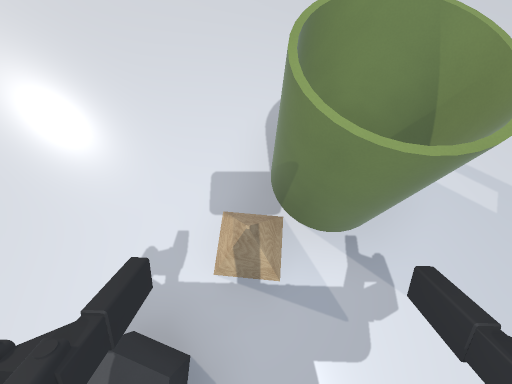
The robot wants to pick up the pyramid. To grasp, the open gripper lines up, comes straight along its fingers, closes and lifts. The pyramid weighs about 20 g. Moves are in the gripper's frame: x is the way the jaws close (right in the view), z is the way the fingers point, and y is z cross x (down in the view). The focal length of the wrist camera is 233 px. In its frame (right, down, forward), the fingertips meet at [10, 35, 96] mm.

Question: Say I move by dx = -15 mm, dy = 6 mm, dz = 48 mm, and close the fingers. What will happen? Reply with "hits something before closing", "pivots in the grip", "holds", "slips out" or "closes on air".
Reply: holds

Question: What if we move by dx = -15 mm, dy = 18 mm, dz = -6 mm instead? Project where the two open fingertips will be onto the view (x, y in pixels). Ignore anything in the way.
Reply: [113, 318] and [370, 326]
